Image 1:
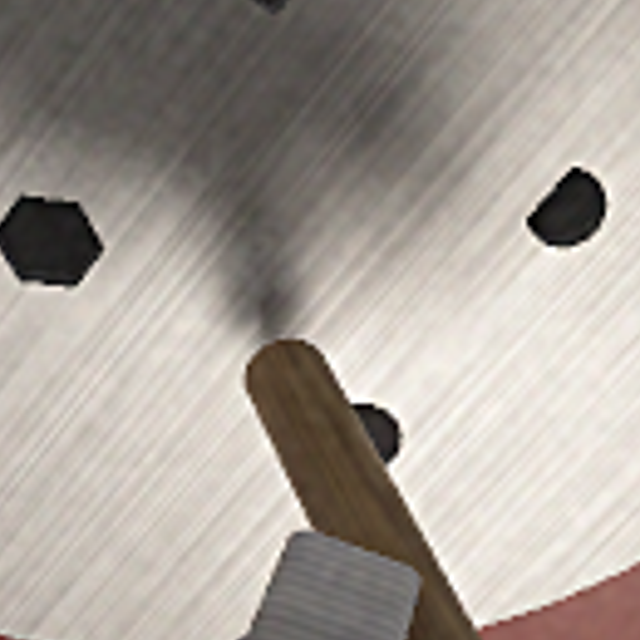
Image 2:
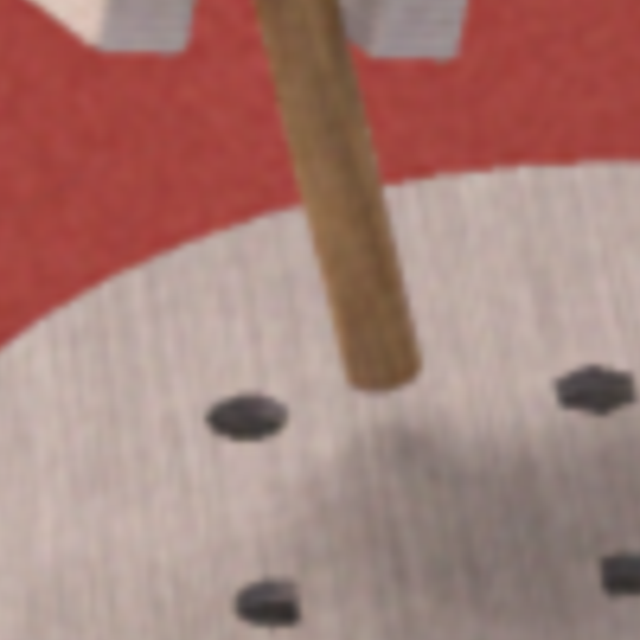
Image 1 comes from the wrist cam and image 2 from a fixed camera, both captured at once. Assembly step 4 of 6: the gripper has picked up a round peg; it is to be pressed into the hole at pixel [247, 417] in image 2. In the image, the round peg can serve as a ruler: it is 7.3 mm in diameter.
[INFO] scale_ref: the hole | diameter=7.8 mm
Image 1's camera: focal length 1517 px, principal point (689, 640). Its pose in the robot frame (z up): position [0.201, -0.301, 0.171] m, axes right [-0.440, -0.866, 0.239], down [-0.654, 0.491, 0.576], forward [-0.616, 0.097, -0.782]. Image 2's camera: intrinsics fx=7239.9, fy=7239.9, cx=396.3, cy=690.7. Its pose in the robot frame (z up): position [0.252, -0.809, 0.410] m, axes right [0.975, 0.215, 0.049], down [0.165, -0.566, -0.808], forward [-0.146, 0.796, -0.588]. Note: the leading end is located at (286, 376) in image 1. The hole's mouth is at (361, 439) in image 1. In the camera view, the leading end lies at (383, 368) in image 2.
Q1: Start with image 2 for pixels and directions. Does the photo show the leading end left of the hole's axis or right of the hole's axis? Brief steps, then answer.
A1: Leading end at (383, 368), hole at (247, 417)
Gap along the axis ≈ 7.0 mm
Pushed straight in, it lands at (386, 431)
Its miss has a component of 137.7 px right
Scale that way ≈ 10.93 px/mm
Offset = 137.7 / 10.93 = 12.6 mm
Answer: right

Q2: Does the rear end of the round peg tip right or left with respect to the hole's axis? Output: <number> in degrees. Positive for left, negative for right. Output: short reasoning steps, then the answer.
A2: Leading end at (383, 368)
30 mm back along its center line: (321, 105)
If it were straight, that would be at (374, 86)
The difference has a component of 53.9 px left
At about 11.34 px/mm, that's 53.9 / 11.34 = 4.8 mm
Its rear end leans asin(4.8 / 30) = 9° that way, so its leading end points right
Answer: 9

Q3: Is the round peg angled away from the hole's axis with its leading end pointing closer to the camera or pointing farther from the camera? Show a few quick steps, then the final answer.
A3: If it were straight, the round peg would be seen about 56° from end-on
It's seen about 52° from end-on
Its rear end leans 56 - 52 = 4° closer to the camera, so its leading end points farther from the camera
Answer: farther

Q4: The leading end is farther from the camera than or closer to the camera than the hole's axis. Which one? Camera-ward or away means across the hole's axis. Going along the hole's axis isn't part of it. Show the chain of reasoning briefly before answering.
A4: Image 2: leading end at (383, 368), hole at (247, 417)
Image 1: leading end at (286, 376), hole at (361, 439)
Let g be the gap along the axis, d the offset away from image 2's camera, and s the offset to the right in image 2
s ≈ 12.6 mm
In image 2 it looks 3.9 mm out along the axis: 0.83 g + 0.56 d - 0.01 s = 3.9
In image 1 it looks -4.8 mm across the axis (right is positive): -0.81 d - 0.59 s = -4.8
Solving: g = 7.0 mm, d = -3.3 mm
Answer: closer

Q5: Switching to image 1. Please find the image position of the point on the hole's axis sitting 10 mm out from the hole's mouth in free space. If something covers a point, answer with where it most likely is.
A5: (376, 496)

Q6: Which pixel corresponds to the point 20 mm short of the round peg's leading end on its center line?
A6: (355, 509)

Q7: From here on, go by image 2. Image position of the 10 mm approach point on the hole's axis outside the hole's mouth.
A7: (243, 326)

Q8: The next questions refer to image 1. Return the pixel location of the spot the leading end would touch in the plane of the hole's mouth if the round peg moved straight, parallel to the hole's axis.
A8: (279, 338)
